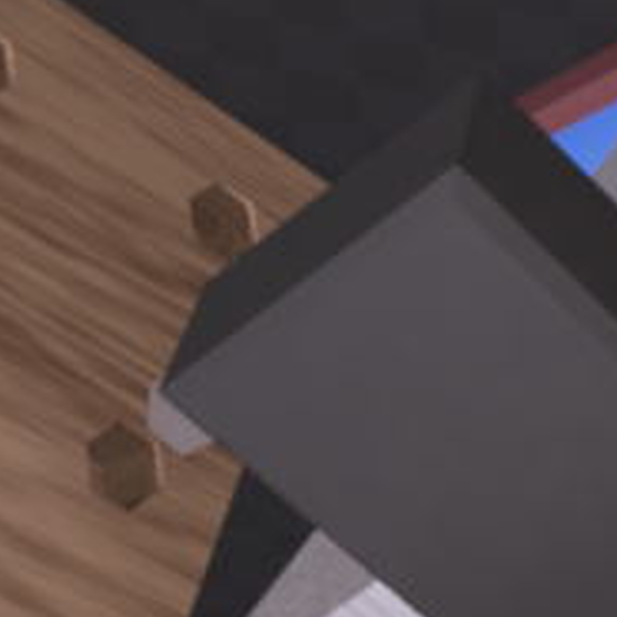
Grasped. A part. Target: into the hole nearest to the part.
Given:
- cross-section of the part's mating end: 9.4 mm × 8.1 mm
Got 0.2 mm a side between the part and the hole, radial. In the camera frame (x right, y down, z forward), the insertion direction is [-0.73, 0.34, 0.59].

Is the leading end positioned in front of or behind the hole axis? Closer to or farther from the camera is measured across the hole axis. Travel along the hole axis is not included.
behind

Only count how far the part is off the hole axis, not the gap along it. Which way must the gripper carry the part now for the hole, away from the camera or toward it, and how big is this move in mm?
Toward the camera, 3.2 mm.

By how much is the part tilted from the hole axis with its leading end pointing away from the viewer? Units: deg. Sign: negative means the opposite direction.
1

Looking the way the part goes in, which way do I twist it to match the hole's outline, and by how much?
Counterclockwise, 11°

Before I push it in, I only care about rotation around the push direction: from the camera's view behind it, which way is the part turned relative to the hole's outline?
Clockwise
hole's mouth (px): (125, 465)
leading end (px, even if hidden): (181, 413)
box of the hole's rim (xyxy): [86, 422, 162, 509]
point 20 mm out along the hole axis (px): (234, 417)
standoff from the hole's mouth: 7.9 mm
